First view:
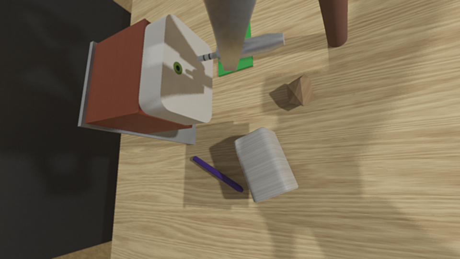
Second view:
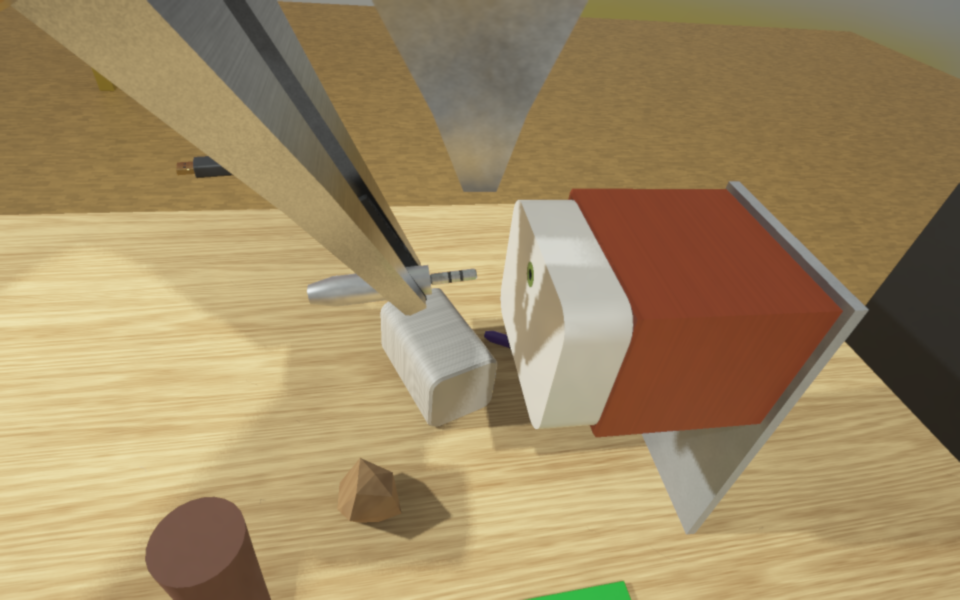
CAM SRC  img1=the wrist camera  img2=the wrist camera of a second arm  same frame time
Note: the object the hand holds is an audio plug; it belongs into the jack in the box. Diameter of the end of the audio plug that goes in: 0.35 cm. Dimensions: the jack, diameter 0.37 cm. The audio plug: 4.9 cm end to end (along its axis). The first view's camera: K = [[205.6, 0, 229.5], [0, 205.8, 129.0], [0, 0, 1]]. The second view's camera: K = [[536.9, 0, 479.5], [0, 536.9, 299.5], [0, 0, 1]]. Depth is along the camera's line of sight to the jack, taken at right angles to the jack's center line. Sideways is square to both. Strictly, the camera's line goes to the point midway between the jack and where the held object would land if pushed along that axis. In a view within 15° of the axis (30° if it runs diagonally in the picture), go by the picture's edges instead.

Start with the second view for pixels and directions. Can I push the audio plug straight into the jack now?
No. Tilt the audio plug's back end 6° toward the top of the picture and 4° to the near side, pivoting on its leading end. Shift the audio plug 0.6 mm toward the bottom of the picture and 1.2 mm to the far side. Then guide it straight in.
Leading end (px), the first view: [198, 59]
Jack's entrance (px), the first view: [177, 68]
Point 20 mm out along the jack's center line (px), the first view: [203, 59]
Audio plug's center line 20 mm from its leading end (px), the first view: [229, 51]
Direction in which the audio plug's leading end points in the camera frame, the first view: [-0.92, 0.08, 0.38]
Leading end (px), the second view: [476, 273]
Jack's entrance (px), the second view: [530, 274]
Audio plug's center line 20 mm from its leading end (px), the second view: [410, 282]
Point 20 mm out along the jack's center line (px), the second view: [466, 276]
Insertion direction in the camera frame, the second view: [0.98, -0.03, 0.18]
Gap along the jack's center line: 17.0 mm
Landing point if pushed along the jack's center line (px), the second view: [531, 272]
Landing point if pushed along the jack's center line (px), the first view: [176, 66]
